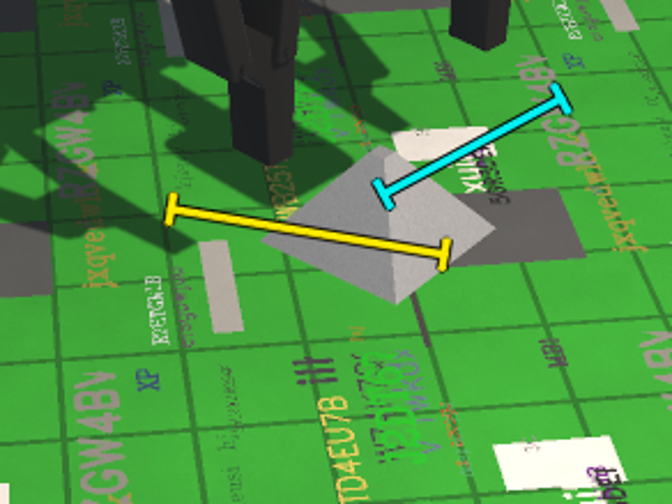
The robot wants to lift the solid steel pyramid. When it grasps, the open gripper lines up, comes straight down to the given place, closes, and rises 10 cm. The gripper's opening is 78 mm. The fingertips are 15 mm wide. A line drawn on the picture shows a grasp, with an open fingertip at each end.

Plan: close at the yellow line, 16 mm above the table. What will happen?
The fingers miss it, and close on air.
